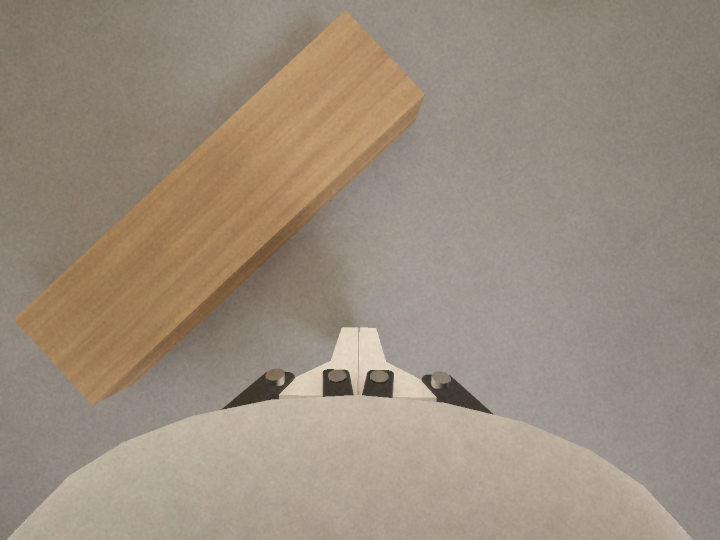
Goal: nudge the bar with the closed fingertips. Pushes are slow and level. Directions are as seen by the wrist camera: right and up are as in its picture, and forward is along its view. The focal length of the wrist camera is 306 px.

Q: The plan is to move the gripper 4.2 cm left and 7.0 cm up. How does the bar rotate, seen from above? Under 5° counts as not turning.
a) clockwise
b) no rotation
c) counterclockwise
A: c

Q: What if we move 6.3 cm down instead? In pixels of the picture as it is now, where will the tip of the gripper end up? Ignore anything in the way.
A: (358, 528)

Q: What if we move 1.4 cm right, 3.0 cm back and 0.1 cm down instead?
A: (413, 379)
